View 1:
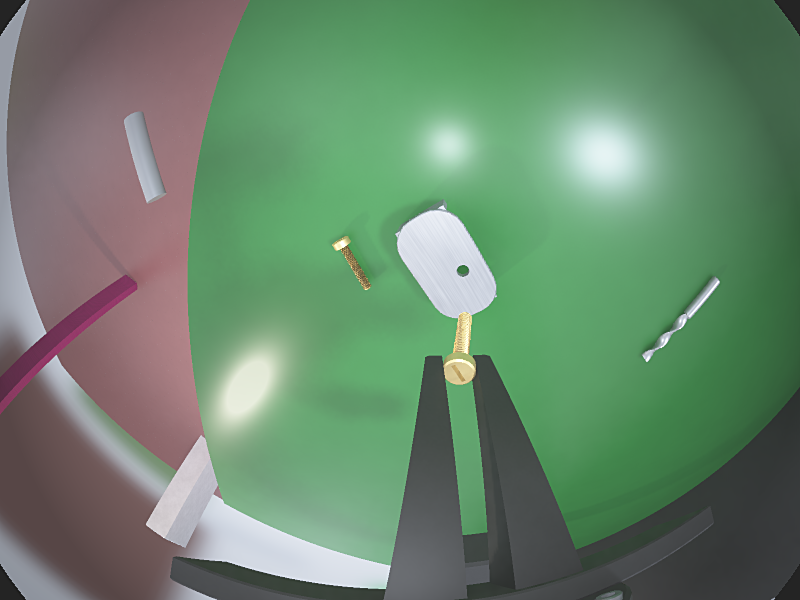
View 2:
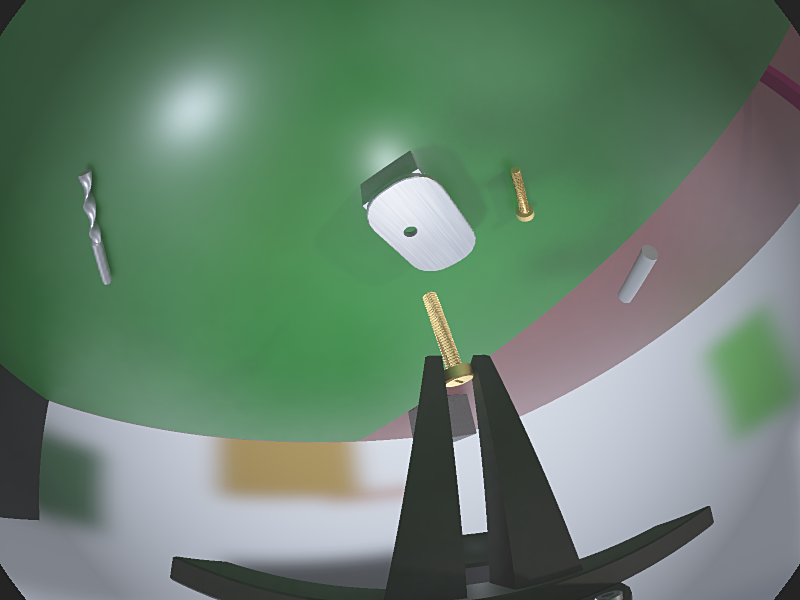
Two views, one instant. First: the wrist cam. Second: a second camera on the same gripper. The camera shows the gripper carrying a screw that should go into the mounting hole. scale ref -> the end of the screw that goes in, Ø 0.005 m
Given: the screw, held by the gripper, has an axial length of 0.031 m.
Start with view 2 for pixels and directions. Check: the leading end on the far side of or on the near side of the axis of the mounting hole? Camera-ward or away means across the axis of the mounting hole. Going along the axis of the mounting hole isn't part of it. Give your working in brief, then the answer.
View 2: leading end at (429, 295), mounting hole at (410, 231)
View 1: leading end at (465, 317), mounting hole at (463, 270)
Let g be the gap along the axis, d the offset away from view 2's camera, and s the offset to the right in view 2
s ≈ 0.6 mm
In view 2 it looks 22.0 mm out along the axis: 0.68 g + 0.73 d = 22.0
In view 1 it looks 16.8 mm out along the axis: 0.41 g - 0.91 d + 0.05 s = 16.8
Solving: g = 35.1 mm, d = -2.6 mm
So: Near side
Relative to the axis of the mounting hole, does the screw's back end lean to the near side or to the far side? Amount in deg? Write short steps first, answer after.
If it were straight, the screw would be seen about 56° from end-on
It's seen about 59° from end-on
Its back end leans 59 - 56 = 3° to the far side, so its leading end points to the near side
So: 3° to the far side
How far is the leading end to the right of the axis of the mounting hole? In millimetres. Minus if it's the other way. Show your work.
Leading end at (429, 295), mounting hole at (410, 231)
Gap along the axis ≈ 35.0 mm
Pushed straight in, it lands at (410, 226)
Its miss has a component of 1.4 px right
Scale that way ≈ 2.43 px/mm
Offset = 1.4 / 2.43 = 0.6 mm
So: 0.6
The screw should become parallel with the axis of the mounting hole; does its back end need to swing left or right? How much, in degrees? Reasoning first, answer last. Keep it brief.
Leading end at (429, 295)
30 mm back along its center line: (458, 379)
If it were straight, that would be at (450, 380)
The difference has a component of 7.9 px right
At about 3.48 px/mm, that's 7.9 / 3.48 = 2.3 mm
Its back end leans asin(2.3 / 30) = 4° that way, so its leading end points left
So: 4° left
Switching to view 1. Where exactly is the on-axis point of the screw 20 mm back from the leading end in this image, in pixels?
(461, 350)
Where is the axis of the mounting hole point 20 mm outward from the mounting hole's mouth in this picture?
(464, 291)
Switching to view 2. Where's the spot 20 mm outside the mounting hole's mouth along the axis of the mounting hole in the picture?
(420, 267)
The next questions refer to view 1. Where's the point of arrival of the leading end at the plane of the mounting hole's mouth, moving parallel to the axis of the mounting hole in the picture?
(462, 276)
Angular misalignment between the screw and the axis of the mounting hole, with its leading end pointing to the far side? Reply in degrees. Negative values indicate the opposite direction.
3
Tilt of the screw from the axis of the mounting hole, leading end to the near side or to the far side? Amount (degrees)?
3° to the far side
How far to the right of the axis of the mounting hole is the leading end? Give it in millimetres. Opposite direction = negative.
-0.4
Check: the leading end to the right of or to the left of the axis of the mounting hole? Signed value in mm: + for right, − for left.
-0.4
